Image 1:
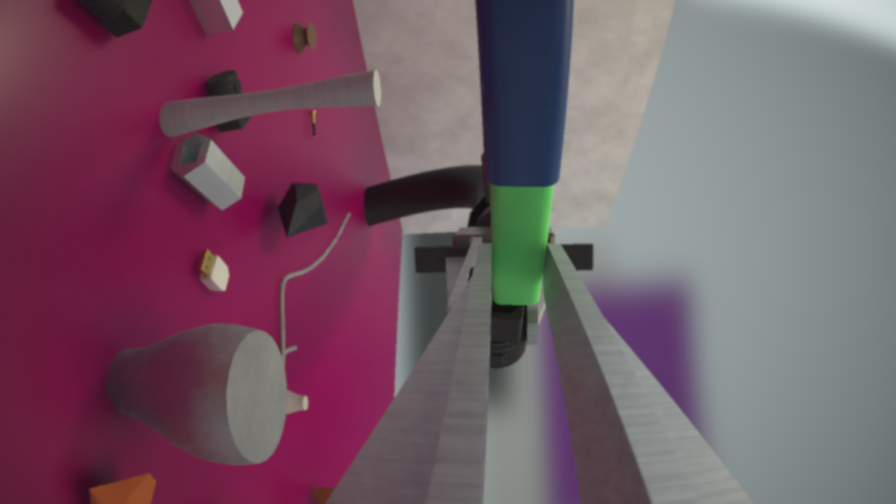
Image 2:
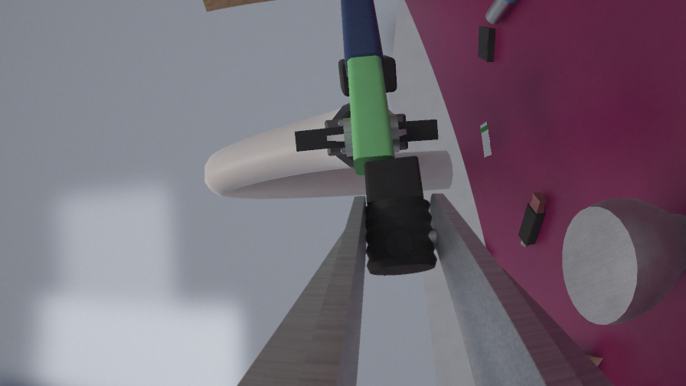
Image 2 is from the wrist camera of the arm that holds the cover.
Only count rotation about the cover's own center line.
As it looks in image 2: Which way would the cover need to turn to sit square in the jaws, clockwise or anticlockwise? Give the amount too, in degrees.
6 degrees clockwise
